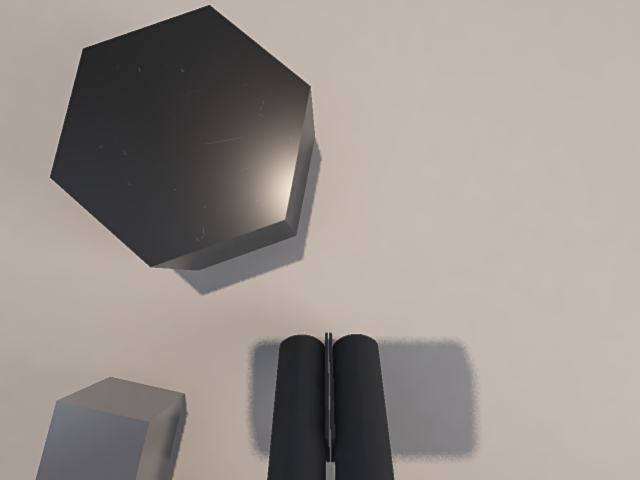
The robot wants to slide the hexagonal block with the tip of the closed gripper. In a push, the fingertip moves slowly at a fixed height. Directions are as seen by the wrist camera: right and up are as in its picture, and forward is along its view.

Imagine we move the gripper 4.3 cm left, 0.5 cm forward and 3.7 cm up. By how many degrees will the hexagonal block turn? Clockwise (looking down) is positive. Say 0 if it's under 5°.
23
